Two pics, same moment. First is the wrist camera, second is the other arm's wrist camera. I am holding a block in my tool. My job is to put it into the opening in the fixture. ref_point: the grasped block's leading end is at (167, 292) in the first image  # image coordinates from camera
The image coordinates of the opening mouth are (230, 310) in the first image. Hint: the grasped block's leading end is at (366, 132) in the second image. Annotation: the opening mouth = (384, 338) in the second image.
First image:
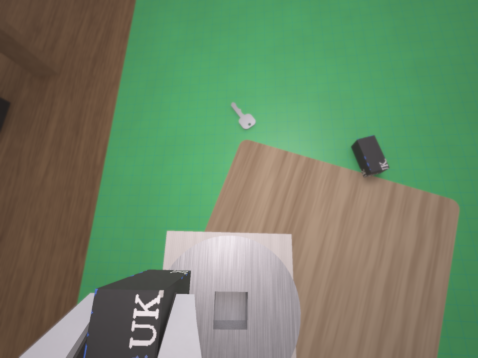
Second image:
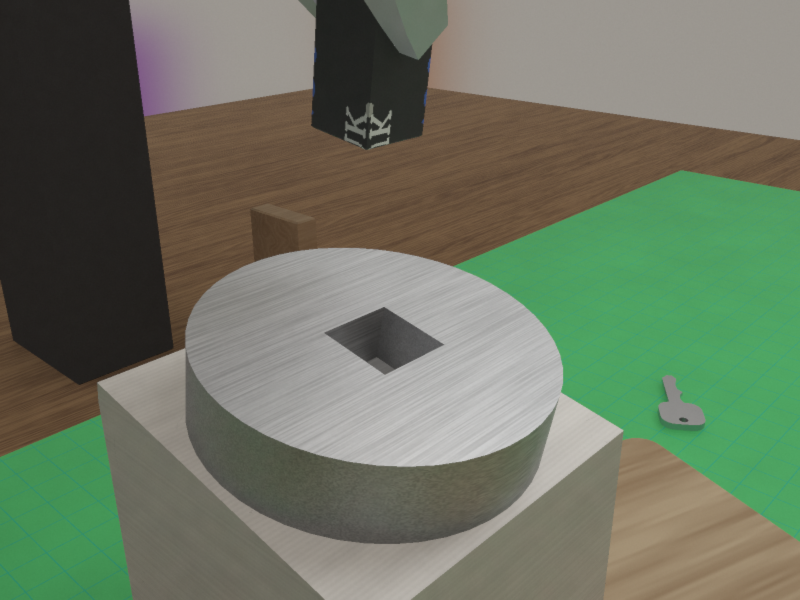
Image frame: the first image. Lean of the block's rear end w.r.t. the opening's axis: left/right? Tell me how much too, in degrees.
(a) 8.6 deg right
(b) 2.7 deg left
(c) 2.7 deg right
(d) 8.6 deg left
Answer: b

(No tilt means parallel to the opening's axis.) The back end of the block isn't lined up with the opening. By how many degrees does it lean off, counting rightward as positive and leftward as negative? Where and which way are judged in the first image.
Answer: -2.7°

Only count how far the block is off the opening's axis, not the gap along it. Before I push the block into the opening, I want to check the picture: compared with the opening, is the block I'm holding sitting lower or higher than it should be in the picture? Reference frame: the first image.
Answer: higher

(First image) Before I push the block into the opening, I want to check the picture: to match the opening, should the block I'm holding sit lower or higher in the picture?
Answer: lower

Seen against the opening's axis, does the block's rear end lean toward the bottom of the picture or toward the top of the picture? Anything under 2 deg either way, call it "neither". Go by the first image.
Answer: neither
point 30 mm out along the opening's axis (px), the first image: (232, 329)
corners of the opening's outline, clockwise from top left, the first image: (214, 291), (247, 291), (247, 329), (213, 329)
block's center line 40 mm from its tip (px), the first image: (126, 326)
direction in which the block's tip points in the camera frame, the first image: [-0.01, 0.26, 0.97]
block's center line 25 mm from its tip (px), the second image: (374, 31)
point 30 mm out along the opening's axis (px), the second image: (400, 228)
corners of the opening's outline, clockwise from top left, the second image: (323, 332), (384, 306), (444, 344), (384, 374)
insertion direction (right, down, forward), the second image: [-0.13, 0.85, 0.51]
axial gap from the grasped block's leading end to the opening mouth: 39.3 mm
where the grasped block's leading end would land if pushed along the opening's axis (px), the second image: (351, 266)
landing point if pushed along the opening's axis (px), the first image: (183, 278)

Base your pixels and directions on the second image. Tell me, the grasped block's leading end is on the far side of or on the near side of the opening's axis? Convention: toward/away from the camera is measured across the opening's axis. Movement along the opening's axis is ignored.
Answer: far side
